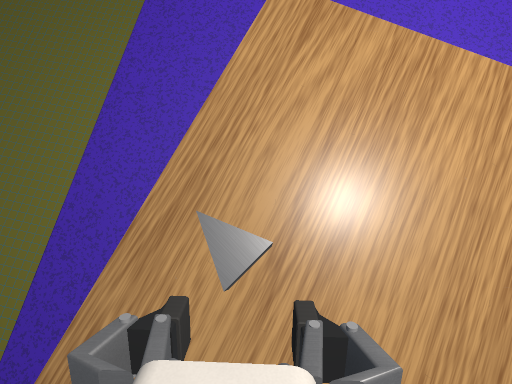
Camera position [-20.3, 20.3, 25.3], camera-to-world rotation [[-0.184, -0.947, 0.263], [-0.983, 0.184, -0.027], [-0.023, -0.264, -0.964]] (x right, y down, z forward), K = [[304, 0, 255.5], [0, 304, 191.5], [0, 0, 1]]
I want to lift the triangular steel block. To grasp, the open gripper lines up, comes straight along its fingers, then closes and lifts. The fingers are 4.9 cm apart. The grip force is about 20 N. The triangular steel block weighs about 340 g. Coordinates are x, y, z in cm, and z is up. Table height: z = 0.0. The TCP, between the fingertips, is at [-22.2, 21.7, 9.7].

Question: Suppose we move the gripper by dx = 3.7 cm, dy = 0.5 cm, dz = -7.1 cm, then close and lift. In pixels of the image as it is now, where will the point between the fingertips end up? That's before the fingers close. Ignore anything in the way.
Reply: [232, 255]

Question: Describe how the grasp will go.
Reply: A finger hits the triangular steel block on the way in.

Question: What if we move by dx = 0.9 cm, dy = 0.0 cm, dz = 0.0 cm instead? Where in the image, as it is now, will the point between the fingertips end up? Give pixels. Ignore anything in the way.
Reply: [237, 301]

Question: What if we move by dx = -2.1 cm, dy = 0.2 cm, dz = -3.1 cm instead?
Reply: [248, 353]
